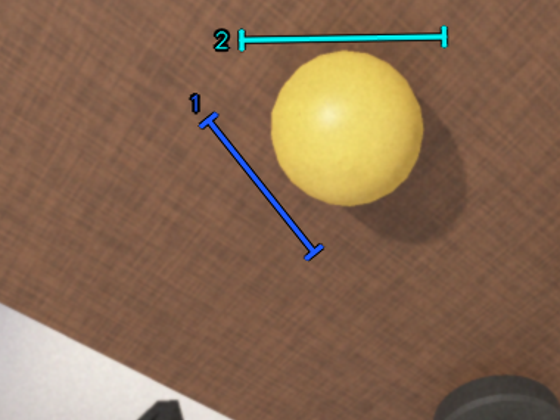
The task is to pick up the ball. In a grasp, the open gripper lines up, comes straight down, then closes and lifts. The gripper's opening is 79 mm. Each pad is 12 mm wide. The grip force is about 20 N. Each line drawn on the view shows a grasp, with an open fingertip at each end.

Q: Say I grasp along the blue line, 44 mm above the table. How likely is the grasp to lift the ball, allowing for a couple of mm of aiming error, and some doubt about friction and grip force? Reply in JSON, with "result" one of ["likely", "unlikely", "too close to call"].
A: {"result": "unlikely"}
